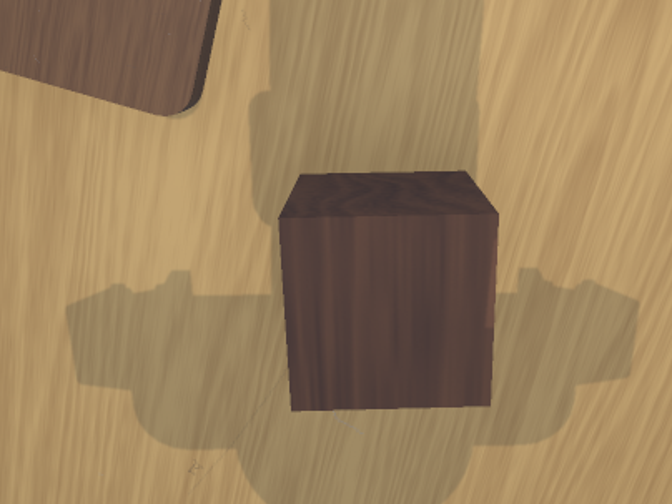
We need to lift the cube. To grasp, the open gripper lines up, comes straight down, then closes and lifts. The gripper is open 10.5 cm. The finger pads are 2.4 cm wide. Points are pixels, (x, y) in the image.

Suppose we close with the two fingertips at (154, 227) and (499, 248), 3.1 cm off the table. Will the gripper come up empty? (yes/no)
no
